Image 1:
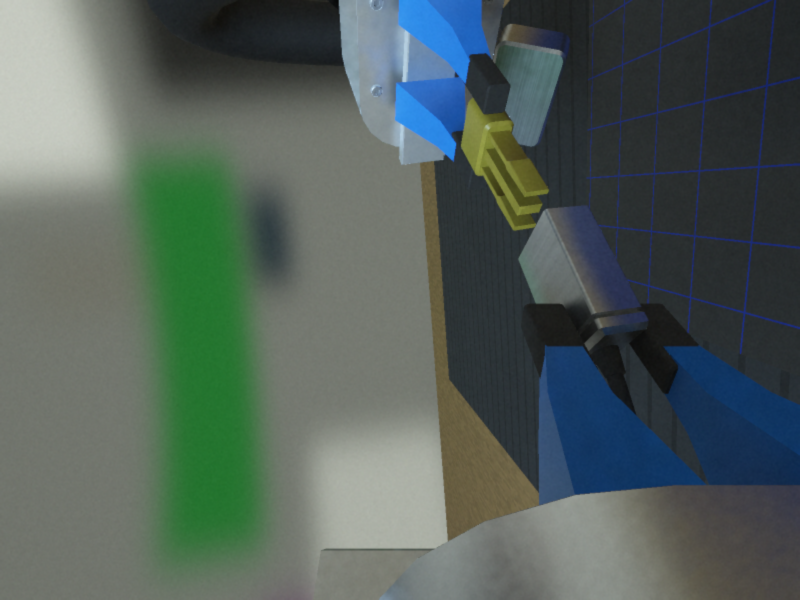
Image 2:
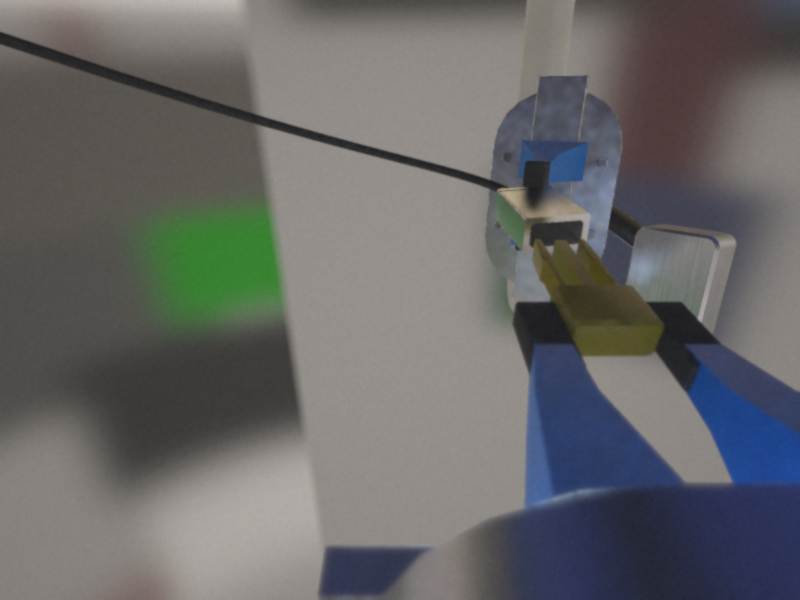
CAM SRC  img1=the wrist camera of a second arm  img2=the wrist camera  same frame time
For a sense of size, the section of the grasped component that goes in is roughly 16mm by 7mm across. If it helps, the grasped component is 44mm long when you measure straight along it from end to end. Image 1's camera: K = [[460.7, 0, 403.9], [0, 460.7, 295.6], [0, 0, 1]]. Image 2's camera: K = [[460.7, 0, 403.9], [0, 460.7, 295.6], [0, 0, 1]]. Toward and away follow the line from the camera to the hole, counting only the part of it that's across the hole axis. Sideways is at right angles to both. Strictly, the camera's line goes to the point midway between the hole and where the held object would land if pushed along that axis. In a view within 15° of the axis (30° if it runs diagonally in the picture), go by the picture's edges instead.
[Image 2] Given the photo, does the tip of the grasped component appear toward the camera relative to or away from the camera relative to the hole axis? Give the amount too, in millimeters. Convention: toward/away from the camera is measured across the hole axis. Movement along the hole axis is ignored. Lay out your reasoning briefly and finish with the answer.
Image 2: tip at [557, 249], hole at [556, 233]
Image 1: tip at [530, 210], hole at [551, 234]
Let g be the gap along the axis, d the offset away from image 2's camera, and s the offset downward in image 2
s ≈ 3.0 mm
In image 2 it looks 3.7 mm out along the axis: 0.52 g + 0.85 d - 0.02 s = 3.7
In image 1 it looks 8.6 mm out along the axis: 0.86 g + 0.51 d - 0.09 s = 8.6
Solving: g = 12.1 mm, d = -3.0 mm
So: toward, 3.0 mm

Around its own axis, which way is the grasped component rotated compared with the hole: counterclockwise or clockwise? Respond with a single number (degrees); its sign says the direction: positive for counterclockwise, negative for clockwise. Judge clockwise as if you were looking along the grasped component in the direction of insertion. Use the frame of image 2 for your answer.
-2

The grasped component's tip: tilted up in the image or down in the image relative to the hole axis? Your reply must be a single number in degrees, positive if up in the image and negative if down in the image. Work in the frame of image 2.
6

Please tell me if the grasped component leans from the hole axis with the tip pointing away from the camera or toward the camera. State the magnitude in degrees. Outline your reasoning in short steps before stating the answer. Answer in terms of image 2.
If it were straight, the grasped component would be seen about 33° from end-on
It's seen about 31° from end-on
Its back end leans 33 - 31 = 2° toward the camera, so its tip points away from the camera
So: away, 2°

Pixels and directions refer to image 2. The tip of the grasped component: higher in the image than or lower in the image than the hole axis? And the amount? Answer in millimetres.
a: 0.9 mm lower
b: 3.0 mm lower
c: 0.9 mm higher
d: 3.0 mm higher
b

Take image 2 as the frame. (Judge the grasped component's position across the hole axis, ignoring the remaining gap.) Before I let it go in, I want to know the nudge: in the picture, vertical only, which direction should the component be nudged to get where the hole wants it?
Up
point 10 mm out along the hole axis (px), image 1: [538, 205]
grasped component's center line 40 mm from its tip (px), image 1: [481, 129]
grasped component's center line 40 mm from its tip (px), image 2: [607, 329]
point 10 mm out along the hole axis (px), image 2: [569, 246]
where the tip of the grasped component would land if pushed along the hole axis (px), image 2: [543, 234]
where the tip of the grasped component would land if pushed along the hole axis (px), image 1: [545, 244]
